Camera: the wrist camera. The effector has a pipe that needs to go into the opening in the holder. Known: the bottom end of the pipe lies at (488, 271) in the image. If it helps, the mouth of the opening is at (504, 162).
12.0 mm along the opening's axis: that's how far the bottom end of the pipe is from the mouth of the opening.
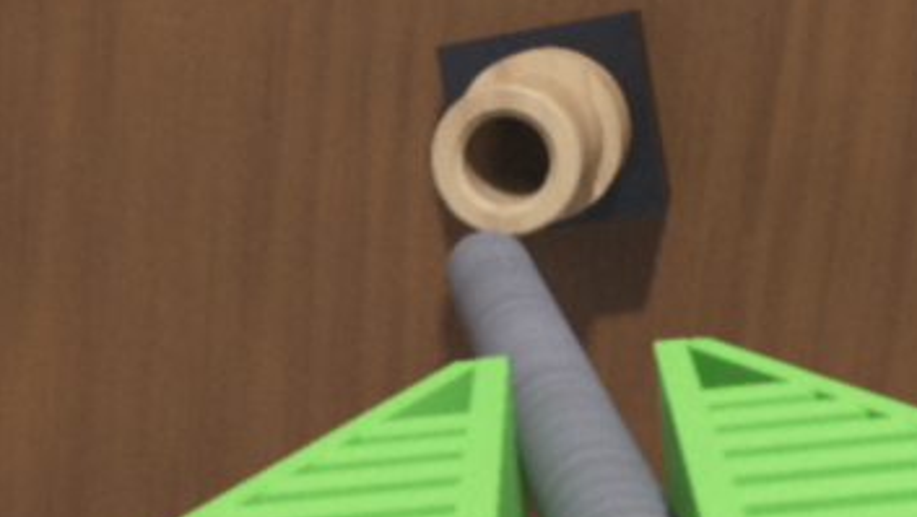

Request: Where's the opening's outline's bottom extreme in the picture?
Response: (505, 207)
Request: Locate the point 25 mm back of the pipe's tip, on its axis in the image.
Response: (528, 357)
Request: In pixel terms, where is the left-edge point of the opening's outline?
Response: (460, 161)
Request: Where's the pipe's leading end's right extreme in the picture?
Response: (530, 268)
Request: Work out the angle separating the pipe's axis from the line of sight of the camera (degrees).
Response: 18
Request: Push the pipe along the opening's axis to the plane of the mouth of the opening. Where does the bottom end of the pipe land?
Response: (508, 251)
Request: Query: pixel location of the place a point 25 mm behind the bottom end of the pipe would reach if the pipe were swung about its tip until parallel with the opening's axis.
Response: (436, 325)
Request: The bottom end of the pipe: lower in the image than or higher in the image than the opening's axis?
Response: lower
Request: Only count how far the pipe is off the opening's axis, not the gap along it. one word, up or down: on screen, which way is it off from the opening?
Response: down
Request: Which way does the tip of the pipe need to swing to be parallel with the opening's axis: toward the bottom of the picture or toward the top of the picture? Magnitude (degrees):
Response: 6° down
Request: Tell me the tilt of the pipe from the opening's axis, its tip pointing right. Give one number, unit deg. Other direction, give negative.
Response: -18
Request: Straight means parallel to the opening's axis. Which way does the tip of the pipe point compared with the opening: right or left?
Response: Left
